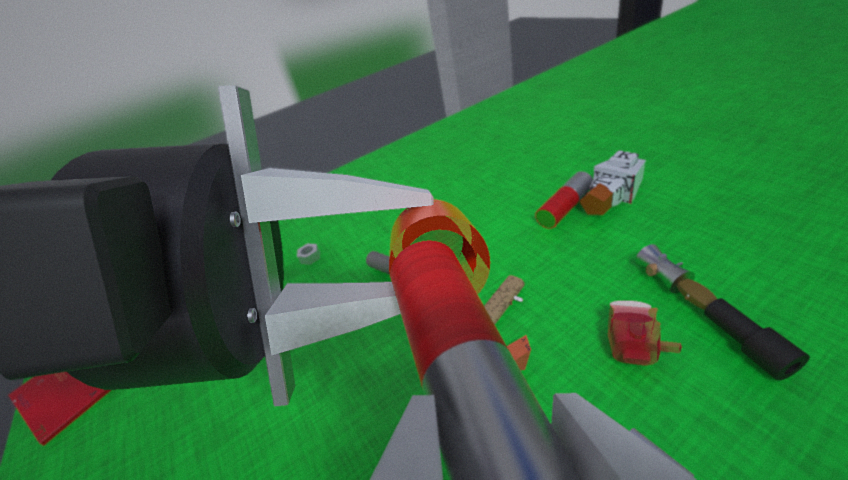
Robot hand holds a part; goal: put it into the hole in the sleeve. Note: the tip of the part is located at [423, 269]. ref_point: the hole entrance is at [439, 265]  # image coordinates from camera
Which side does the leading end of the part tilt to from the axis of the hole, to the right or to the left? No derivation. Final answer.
left
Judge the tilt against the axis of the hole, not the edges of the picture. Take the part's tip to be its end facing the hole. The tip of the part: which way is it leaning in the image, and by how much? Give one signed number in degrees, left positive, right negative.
6°
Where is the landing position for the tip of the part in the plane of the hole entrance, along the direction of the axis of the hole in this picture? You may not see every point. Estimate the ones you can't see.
[423, 265]
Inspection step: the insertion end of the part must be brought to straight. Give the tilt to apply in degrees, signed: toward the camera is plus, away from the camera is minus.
-19°
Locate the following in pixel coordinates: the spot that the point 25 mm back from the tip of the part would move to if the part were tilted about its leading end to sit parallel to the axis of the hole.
[430, 302]
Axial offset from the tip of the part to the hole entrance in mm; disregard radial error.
4 mm
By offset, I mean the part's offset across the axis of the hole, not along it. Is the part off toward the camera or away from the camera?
toward the camera
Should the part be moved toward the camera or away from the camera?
away from the camera
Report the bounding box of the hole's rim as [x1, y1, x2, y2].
[403, 229, 476, 299]
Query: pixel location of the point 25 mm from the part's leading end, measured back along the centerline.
[447, 325]
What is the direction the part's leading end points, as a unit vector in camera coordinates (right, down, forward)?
[-0.24, -0.51, 0.83]
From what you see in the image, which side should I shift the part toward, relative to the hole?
The right
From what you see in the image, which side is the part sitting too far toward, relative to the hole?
The left
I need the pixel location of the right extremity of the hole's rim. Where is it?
[475, 256]
